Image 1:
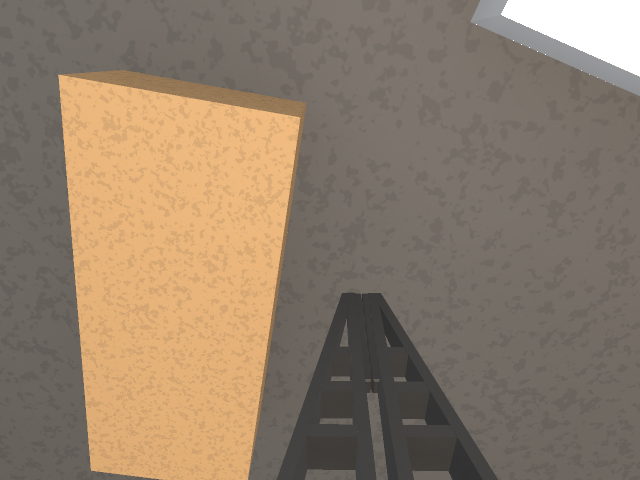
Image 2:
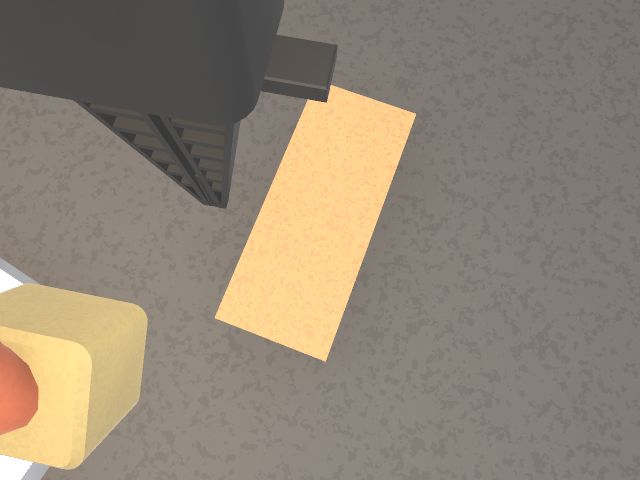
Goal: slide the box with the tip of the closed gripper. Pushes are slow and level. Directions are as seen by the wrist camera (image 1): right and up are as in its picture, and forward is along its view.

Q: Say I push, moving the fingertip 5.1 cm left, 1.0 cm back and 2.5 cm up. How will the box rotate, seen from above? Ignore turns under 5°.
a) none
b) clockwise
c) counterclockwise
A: c

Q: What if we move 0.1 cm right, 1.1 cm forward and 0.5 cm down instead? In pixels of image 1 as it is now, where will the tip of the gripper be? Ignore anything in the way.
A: (360, 310)
